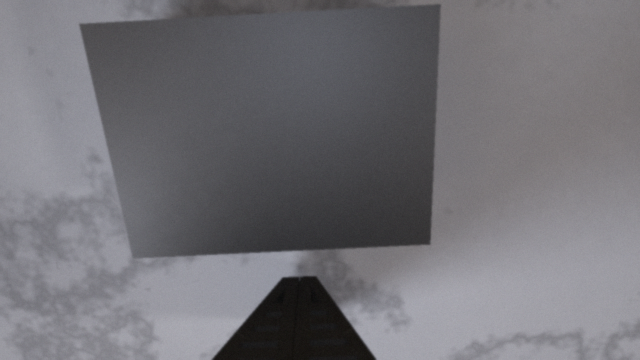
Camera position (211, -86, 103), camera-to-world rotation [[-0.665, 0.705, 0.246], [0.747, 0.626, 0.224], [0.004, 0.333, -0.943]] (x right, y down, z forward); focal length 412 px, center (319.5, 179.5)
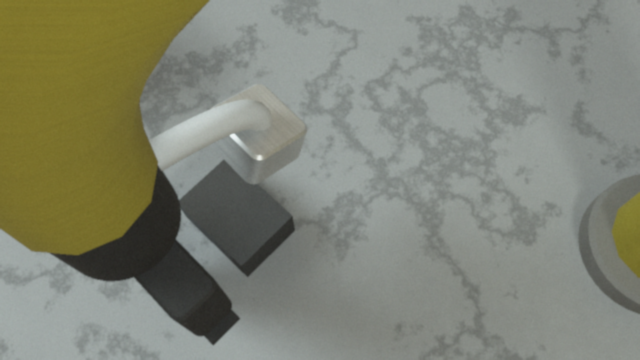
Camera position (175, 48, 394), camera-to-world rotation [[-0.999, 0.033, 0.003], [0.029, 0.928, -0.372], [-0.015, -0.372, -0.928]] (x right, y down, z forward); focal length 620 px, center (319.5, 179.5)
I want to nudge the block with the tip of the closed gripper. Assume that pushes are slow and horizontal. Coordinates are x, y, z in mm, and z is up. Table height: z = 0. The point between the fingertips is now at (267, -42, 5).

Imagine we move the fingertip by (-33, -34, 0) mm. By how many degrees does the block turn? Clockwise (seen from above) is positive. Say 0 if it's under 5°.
0

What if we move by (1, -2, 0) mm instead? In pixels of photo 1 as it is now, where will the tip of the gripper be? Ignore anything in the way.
(294, 302)
